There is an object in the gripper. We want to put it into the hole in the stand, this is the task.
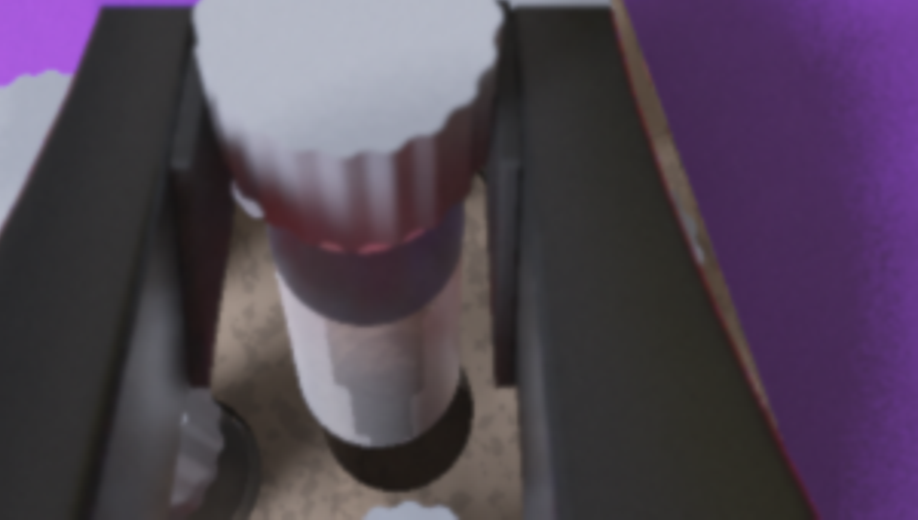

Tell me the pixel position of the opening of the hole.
[397, 410]

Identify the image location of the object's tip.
[379, 366]

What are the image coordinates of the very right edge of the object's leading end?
[451, 367]

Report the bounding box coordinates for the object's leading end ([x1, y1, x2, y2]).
[308, 295, 451, 440]

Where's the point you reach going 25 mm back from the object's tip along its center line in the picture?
[370, 266]

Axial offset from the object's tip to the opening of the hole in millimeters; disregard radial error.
Can't tell exactly when looking along the axis: probably 17 to 36 mm. A side view would settle it.

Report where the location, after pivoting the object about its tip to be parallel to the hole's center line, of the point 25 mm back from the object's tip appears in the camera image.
[333, 305]

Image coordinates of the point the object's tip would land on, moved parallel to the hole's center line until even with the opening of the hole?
[414, 412]

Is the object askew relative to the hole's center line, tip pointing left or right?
Left

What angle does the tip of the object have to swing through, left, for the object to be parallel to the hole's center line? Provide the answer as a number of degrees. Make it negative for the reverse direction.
-6.5

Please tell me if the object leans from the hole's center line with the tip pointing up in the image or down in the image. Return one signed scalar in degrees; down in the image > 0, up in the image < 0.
6.9
